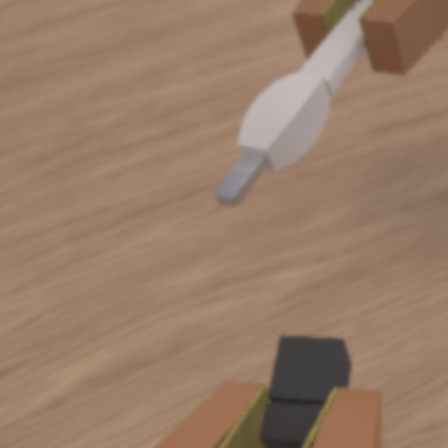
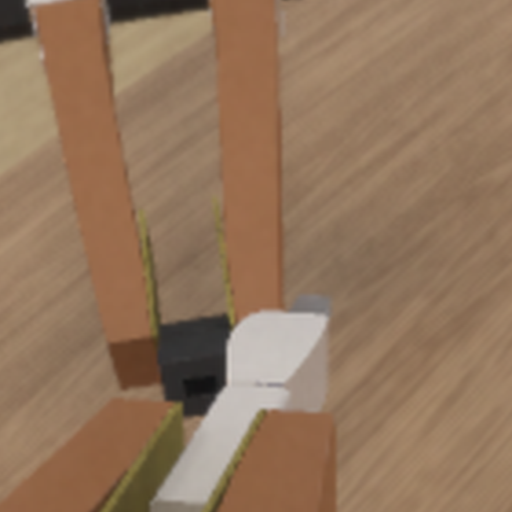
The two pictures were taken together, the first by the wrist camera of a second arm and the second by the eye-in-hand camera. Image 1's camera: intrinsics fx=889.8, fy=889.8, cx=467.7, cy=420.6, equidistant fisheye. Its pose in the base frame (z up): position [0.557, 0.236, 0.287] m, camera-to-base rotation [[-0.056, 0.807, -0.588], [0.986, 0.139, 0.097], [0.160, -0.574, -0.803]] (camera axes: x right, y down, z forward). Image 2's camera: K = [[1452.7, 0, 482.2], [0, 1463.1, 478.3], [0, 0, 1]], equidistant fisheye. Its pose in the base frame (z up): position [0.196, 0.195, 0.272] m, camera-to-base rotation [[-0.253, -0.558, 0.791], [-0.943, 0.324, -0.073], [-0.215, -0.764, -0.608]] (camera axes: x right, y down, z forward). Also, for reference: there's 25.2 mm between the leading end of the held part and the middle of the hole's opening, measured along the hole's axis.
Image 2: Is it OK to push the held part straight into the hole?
No. Swing the held part's rear end 18.1° right and 2.2° towards the camera, pivoting on its tip. Roll it 6.7° counterclockwise, as seen from its rear end. Move the held part 22.9 mm left and 19.4 mm away from the camera. Then push it straight in.
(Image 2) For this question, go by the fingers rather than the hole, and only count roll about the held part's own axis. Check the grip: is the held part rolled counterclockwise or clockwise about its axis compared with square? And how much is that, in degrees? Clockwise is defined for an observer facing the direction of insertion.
Unclear from this view: somewhere between 10.0° clockwise and 20.0° counterclockwise. A closer look or another angle would help.
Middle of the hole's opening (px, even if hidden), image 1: (317, 348)
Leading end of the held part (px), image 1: (224, 202)
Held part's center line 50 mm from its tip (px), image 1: (330, 63)
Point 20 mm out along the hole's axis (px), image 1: (331, 274)
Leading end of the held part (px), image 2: (317, 301)
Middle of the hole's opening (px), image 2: (200, 386)
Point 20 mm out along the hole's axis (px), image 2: (203, 424)
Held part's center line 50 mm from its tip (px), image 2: (241, 432)
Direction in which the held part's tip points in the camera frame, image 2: [0.11, -0.46, 0.88]
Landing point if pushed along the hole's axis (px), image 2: (303, 264)
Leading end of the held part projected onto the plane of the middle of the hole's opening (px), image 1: (197, 297)
